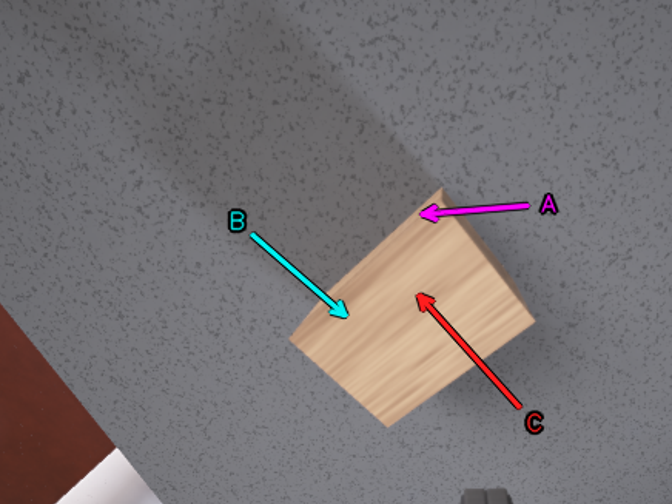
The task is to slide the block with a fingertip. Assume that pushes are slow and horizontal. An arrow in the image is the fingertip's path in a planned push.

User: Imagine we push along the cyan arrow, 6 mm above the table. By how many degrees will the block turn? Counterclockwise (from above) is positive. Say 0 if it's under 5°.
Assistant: 23
